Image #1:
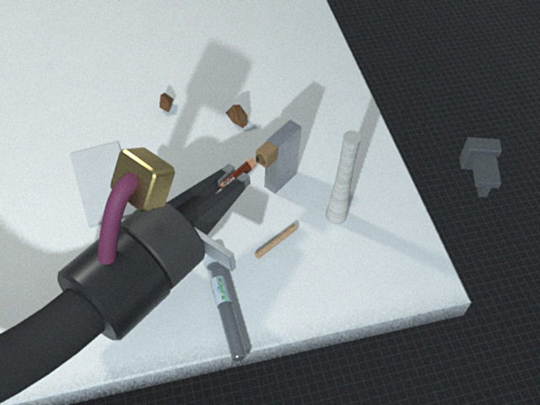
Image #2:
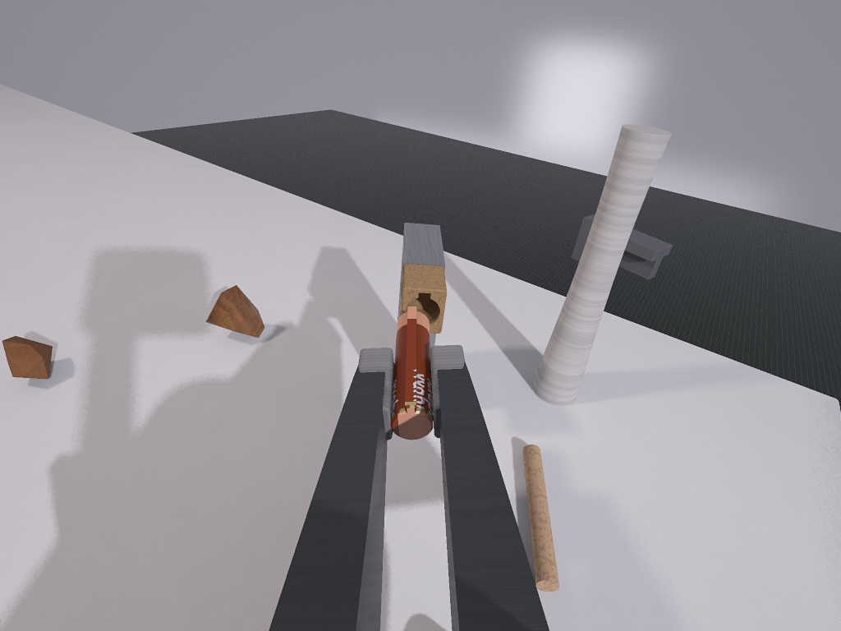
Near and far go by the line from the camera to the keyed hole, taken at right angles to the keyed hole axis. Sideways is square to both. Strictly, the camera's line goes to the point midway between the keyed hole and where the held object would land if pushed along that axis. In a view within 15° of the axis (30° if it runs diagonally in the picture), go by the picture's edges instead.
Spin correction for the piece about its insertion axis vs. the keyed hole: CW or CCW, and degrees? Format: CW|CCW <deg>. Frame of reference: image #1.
CW 7
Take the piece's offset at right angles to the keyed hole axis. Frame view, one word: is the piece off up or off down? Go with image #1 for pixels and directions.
up
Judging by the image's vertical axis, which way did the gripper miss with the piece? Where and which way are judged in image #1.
Up
